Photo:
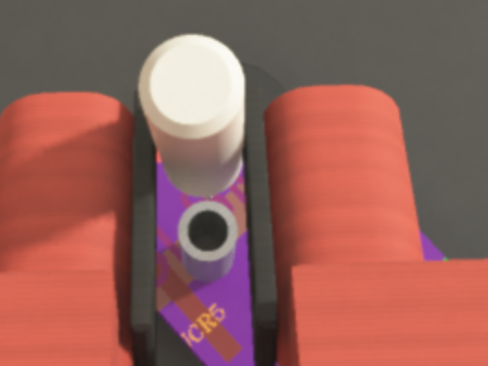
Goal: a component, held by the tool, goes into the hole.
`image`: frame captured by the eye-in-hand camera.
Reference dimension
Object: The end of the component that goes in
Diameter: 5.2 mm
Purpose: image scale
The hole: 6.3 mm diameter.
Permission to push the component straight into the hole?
Yes. It's lined up and straight, so push it straight in.
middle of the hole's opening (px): (207, 230)
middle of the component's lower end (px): (208, 195)
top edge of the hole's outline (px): (207, 210)
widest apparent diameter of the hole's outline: 42 px
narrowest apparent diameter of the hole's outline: 41 px
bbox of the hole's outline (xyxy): [187, 210, 228, 251]
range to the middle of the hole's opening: 21.0 cm
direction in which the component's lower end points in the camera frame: [0.02, 0.30, 0.95]
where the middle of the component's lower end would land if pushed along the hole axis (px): (207, 230)
